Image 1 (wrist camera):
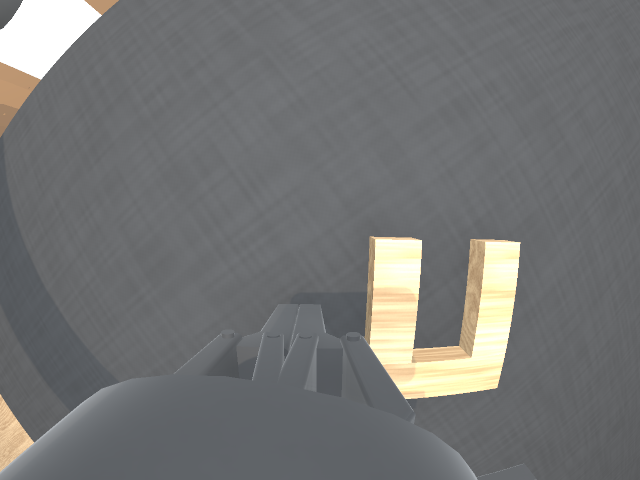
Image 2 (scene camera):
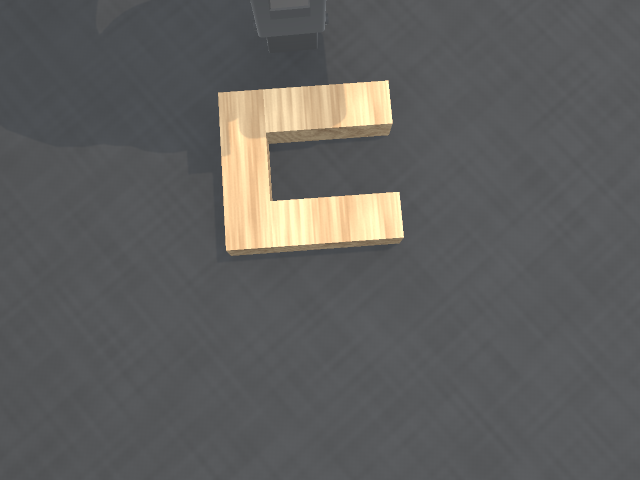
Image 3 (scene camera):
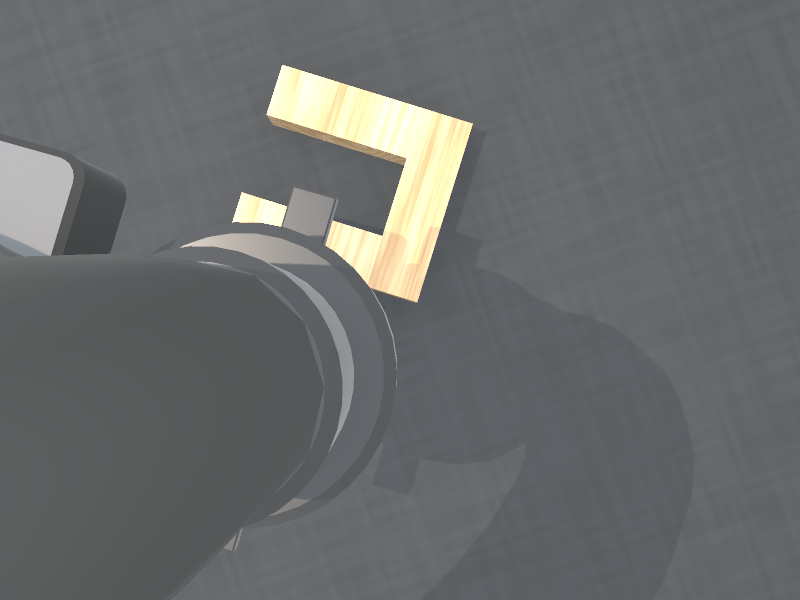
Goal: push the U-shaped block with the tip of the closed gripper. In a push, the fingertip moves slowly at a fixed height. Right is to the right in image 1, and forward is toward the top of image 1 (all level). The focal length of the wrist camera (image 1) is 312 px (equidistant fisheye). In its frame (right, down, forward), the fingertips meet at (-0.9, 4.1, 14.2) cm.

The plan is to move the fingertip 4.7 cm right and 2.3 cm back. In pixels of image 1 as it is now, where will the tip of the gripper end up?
(396, 368)

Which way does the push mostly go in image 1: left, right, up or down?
right

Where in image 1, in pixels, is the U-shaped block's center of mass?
(440, 329)

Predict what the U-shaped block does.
It slides, and turns counterclockwise by about 15° (seen from above).

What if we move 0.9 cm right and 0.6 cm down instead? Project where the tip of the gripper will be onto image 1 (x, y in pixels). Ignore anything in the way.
(319, 323)
